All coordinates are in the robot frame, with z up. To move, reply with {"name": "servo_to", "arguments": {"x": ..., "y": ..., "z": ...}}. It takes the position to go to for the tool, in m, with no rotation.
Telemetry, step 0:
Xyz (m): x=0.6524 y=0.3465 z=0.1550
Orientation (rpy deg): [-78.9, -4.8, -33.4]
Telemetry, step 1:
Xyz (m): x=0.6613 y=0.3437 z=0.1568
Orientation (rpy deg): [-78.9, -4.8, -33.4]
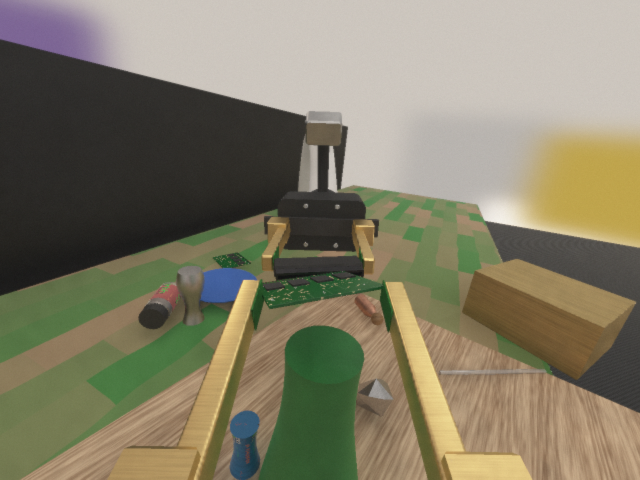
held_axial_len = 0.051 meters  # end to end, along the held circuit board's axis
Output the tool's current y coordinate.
0.3437
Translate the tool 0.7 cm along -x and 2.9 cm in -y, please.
{"name": "servo_to", "arguments": {"x": 0.6543, "y": 0.3147, "z": 0.1568}}
